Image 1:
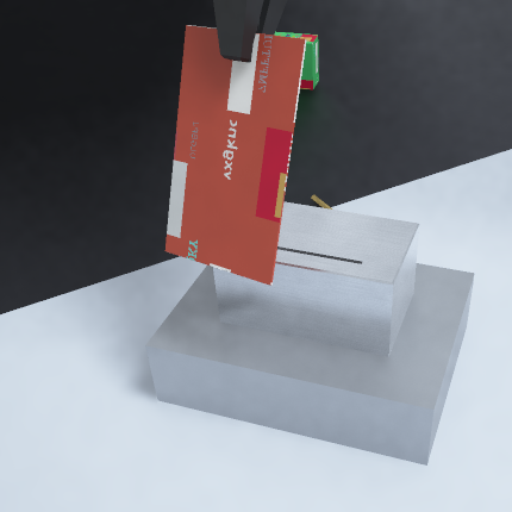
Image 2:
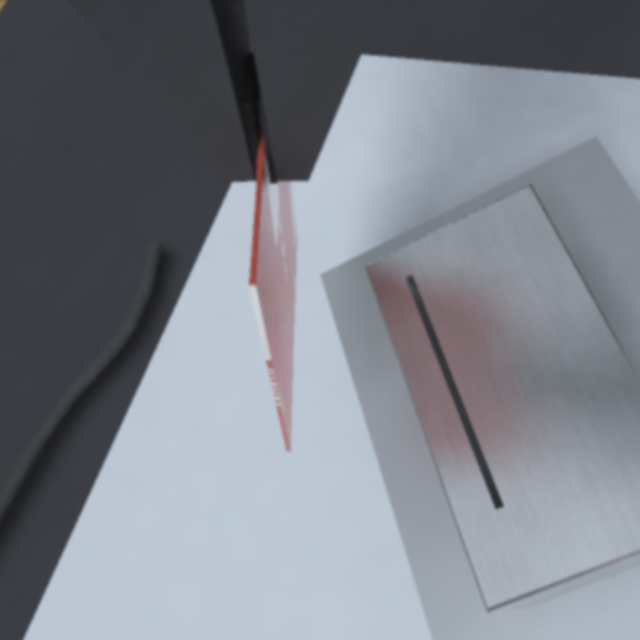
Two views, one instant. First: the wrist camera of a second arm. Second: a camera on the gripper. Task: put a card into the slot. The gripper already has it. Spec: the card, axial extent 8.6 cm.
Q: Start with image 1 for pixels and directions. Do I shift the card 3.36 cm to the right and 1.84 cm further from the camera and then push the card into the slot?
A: Not yet. Tilt the card's back end 12° to the left and 22° nearer to the camera, pivoting on its tip. Twist it 16° anticlockwise, as seen from its back end. Then make that move, and slide it straight in.
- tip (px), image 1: (216, 267)
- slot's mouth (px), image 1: (298, 251)
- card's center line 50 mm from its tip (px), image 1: (231, 136)
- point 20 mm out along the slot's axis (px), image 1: (297, 209)
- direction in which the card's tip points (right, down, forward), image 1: [-0.16, 0.94, 0.31]
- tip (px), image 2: (292, 336)
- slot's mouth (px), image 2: (449, 380)
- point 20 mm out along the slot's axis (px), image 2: (421, 359)
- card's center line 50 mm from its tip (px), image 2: (279, 236)
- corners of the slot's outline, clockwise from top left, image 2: (405, 278), (412, 275), (503, 504), (494, 508)
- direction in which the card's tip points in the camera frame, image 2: [0.00, 0.59, 0.80]
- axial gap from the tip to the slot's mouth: 0.78 cm
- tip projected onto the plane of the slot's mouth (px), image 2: (306, 344)
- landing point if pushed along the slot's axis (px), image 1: (218, 284)
